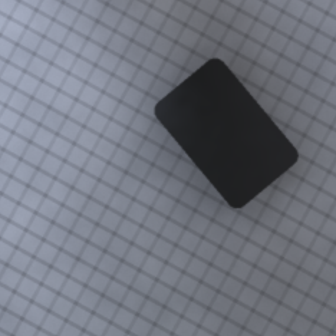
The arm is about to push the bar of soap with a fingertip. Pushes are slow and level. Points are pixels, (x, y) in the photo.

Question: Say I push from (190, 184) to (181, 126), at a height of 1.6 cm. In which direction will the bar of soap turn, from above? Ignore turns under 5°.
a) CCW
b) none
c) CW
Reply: c

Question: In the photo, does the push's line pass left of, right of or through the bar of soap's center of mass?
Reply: Left of it

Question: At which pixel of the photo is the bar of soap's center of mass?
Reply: (227, 134)

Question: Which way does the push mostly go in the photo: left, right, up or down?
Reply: up
